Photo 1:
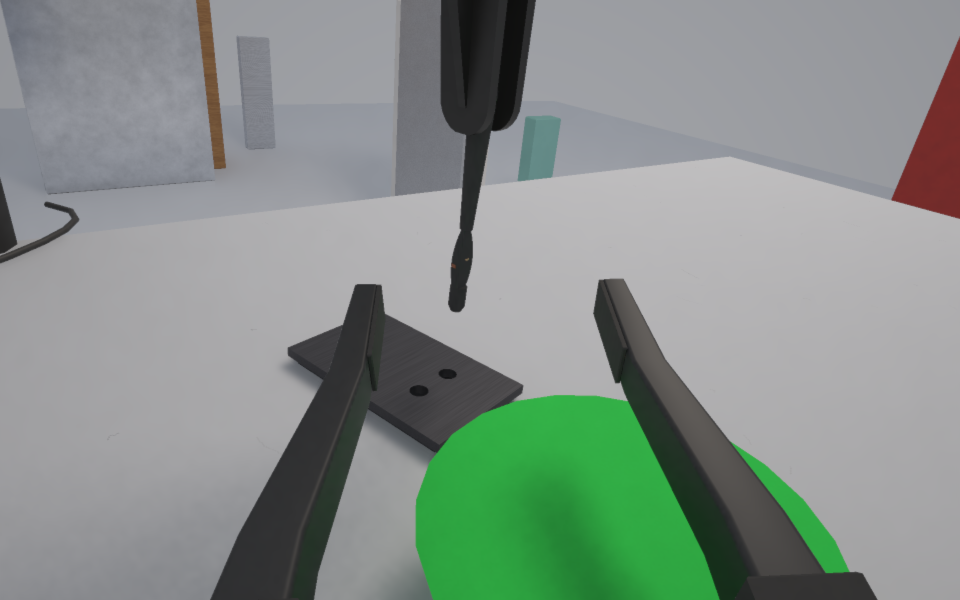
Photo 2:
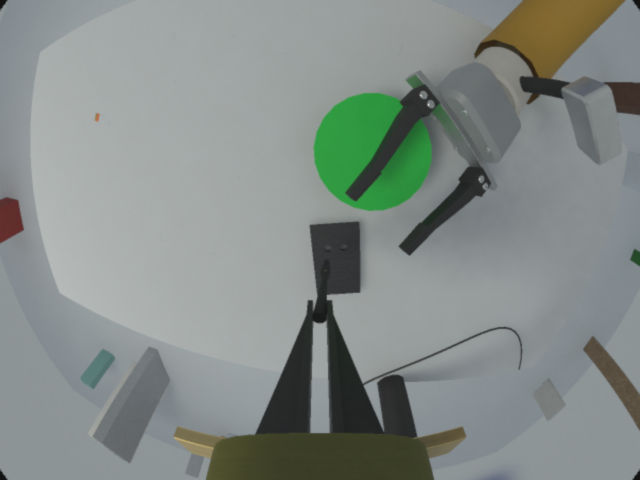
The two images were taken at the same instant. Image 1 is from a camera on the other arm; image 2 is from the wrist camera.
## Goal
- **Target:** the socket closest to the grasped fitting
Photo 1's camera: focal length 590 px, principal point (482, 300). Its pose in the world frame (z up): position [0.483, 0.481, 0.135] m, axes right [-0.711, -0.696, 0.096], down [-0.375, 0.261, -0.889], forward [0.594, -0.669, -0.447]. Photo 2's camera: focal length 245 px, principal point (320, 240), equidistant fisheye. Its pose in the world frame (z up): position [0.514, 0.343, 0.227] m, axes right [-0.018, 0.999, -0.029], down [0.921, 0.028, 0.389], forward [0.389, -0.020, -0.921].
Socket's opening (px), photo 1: (447, 373)
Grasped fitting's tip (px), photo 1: (455, 310)
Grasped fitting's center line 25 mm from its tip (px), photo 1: (464, 245)
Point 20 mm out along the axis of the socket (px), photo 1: (451, 328)
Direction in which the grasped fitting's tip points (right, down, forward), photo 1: [-0.13, 0.90, 0.41]
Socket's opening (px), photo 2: (327, 248)
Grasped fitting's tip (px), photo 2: (326, 261)
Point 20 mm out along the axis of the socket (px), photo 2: (327, 257)
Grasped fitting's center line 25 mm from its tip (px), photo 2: (324, 275)
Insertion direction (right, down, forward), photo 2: [0.03, -0.39, 0.92]
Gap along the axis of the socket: 28.0 mm
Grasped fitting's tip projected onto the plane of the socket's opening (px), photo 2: (326, 248)
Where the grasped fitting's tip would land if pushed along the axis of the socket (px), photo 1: (450, 373)

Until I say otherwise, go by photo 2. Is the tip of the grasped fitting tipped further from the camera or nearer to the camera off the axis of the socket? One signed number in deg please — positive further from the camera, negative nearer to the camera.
0

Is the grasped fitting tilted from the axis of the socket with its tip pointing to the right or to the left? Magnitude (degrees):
Right, 3 degrees

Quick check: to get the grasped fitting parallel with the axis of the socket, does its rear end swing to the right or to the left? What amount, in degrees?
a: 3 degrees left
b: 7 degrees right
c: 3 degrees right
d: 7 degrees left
c

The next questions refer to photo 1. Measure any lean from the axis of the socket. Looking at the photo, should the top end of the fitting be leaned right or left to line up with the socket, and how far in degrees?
Left, 2°

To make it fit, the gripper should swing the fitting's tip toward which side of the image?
Right

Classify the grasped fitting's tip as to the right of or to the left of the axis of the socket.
Right

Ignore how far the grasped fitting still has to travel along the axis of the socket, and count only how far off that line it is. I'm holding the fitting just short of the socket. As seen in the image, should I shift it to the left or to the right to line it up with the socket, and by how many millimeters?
To the left, 1.0 mm
